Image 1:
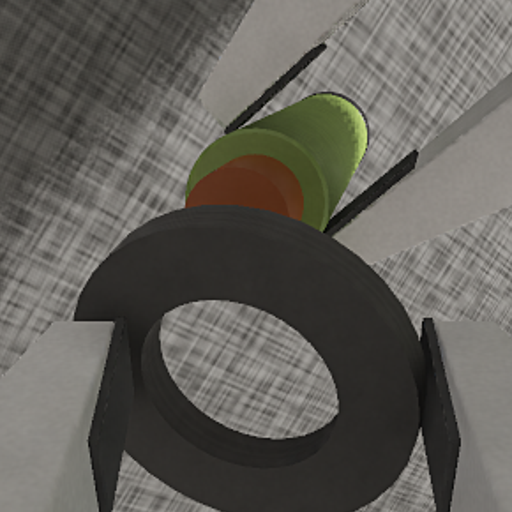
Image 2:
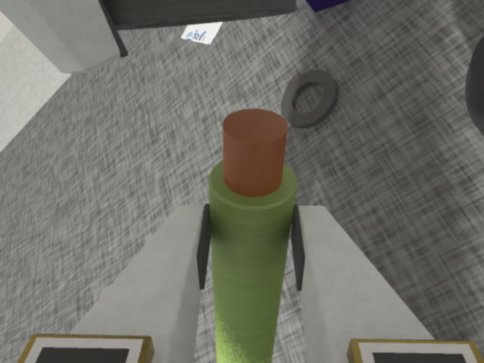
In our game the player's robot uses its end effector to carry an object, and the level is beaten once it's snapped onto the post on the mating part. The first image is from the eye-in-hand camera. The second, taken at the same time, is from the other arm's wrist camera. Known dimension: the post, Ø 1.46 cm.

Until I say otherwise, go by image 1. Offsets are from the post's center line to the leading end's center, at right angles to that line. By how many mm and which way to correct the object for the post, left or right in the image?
5.9 mm left

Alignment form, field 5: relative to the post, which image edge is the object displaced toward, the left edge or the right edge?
Right edge

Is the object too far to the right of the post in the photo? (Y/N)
Y

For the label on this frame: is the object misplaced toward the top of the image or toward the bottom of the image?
Bottom

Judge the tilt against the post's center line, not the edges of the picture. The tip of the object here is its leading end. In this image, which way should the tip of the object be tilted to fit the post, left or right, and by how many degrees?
Left, 9 degrees

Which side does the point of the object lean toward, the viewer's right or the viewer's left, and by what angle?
The viewer's right, 9°

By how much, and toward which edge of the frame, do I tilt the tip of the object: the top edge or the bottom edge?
18° toward the bottom edge

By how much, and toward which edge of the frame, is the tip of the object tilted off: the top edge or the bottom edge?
18° toward the top edge

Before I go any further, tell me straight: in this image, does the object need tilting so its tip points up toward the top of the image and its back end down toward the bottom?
No
